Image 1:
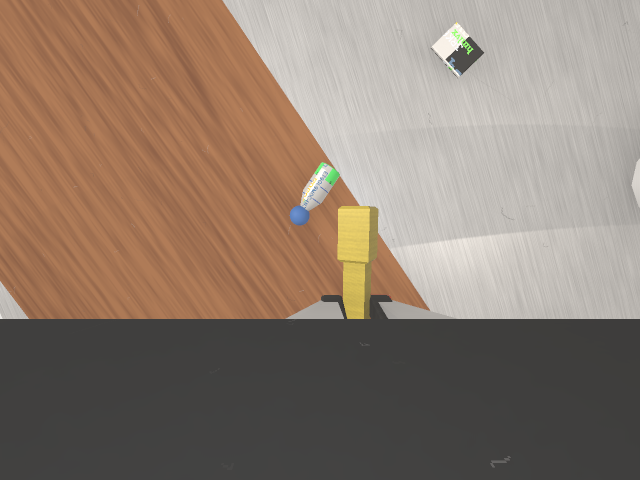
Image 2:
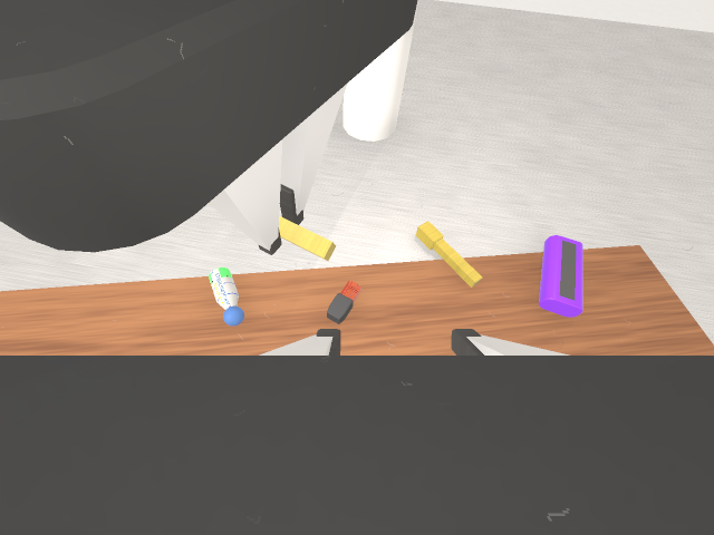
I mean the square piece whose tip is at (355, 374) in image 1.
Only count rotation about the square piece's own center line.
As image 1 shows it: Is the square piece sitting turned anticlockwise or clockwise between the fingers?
clockwise
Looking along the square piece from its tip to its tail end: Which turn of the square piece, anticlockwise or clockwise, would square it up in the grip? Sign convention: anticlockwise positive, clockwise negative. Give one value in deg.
-26
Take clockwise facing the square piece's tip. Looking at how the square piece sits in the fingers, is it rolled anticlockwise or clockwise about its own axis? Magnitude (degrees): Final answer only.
26° anticlockwise
